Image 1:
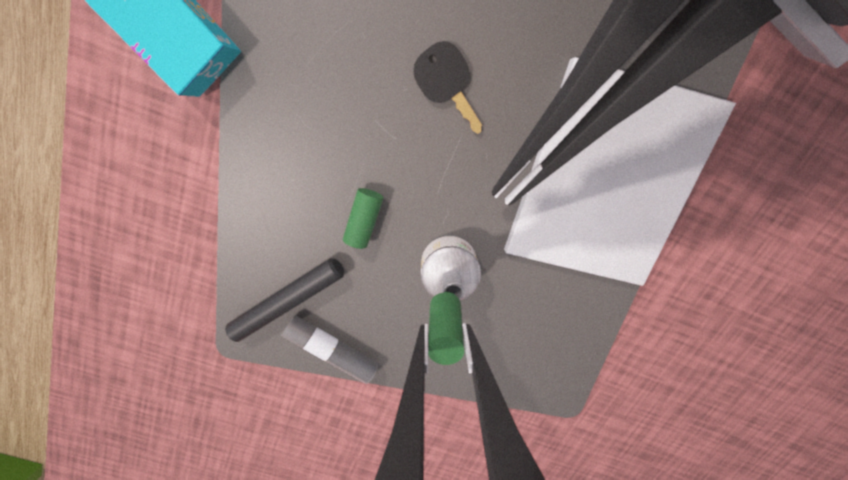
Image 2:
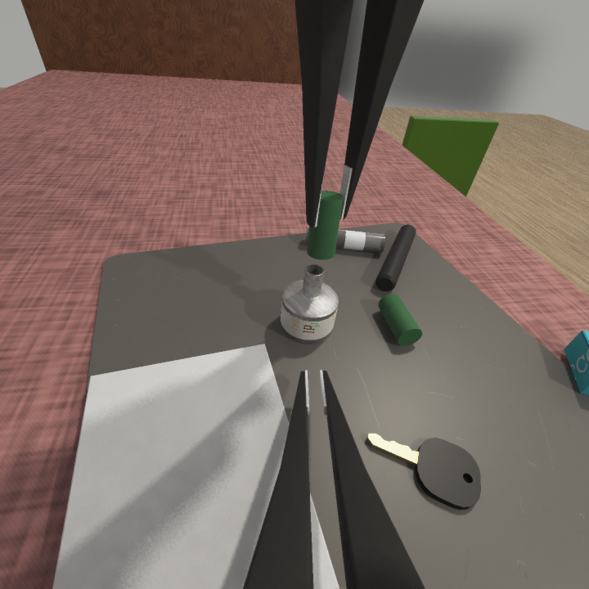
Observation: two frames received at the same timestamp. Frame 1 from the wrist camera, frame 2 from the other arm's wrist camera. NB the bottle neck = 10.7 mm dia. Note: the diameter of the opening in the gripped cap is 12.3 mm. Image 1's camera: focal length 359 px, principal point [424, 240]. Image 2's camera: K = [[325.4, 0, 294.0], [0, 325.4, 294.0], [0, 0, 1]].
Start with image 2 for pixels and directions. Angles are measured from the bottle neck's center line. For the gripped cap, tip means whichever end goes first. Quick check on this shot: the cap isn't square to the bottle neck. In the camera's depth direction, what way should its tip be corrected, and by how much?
Away from the camera, 6.3°
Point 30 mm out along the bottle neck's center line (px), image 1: [458, 326]

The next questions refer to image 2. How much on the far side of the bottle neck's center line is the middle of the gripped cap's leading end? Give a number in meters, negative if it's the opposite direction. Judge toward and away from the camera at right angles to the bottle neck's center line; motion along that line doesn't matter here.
0.0044

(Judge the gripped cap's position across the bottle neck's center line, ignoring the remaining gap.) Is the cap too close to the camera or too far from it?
Too far
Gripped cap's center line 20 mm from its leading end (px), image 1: [445, 332]
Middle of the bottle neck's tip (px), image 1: [453, 293]

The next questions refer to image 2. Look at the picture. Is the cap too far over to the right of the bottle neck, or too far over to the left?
right

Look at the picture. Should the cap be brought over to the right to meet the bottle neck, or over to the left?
left
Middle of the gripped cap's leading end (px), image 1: [445, 304]
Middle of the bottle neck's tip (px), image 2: [314, 269]
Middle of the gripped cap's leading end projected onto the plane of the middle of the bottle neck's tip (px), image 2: [318, 265]
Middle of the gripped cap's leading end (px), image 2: [320, 253]
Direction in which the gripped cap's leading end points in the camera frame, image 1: [0.05, -0.44, 0.90]
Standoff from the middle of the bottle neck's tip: 0.0080 m
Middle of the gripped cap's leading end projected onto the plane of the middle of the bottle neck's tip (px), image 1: [444, 296]
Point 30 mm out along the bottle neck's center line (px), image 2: [321, 219]
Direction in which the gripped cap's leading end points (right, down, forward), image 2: [-0.06, 0.82, 0.57]

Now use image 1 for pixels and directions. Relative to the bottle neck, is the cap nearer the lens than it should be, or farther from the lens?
Farther

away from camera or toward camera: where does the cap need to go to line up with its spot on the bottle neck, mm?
toward camera, 1.5 mm
